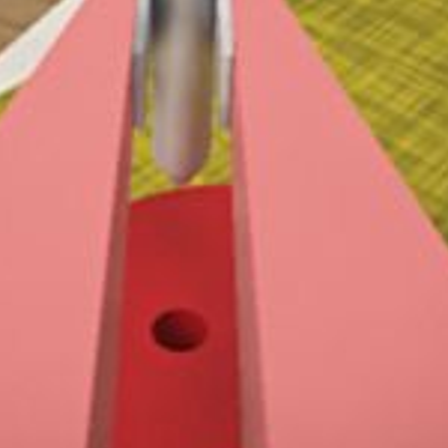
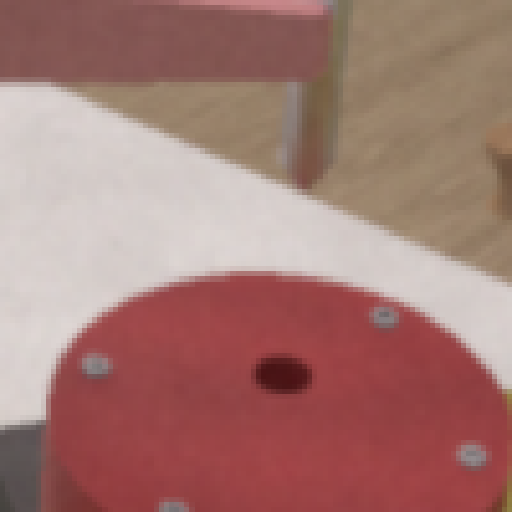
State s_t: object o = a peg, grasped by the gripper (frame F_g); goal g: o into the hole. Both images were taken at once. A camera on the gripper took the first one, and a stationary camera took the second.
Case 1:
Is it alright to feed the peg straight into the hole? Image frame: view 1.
Yes. It's lined up and straight, so push it straight in.
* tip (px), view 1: [181, 178]
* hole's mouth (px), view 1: [179, 330]
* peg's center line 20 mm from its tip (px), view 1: [182, 89]
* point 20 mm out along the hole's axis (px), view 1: [181, 268]
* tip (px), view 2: [303, 185]
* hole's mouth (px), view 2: [282, 375]
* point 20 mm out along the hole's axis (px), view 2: [292, 293]
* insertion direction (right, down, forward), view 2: [-0.09, 0.73, 0.68]
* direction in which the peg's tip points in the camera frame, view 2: [-0.09, 0.74, 0.67]
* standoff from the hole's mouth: 44.8 mm
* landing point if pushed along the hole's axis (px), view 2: [281, 373]
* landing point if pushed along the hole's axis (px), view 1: [177, 331]
